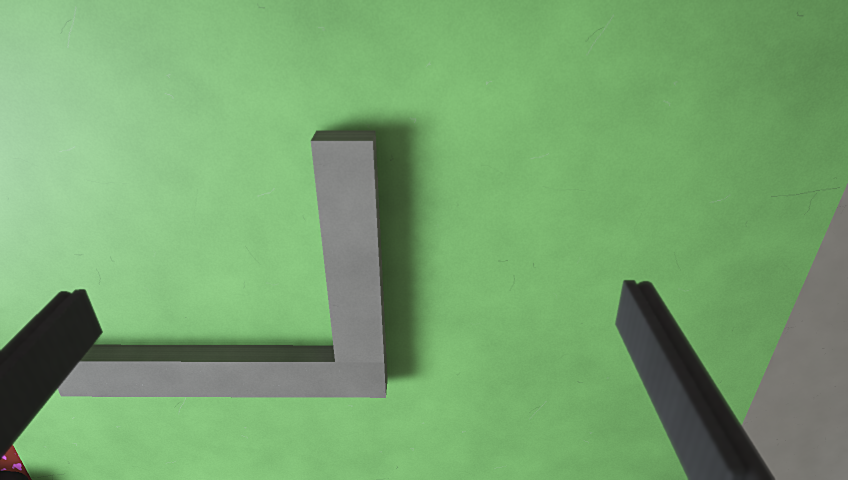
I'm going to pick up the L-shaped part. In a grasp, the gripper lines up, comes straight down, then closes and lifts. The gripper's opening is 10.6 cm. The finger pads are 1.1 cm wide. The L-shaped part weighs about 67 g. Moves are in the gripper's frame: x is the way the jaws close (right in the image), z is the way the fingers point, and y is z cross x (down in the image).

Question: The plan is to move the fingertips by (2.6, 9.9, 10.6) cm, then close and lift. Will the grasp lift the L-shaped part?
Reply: No

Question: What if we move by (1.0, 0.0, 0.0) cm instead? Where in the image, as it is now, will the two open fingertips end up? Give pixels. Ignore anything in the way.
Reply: (143, 309) and (667, 300)

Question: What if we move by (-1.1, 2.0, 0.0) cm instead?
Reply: (74, 383) and (552, 377)

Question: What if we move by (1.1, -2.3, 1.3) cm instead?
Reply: (144, 179) and (672, 167)

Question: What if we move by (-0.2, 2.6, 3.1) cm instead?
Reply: (179, 318) and (562, 312)
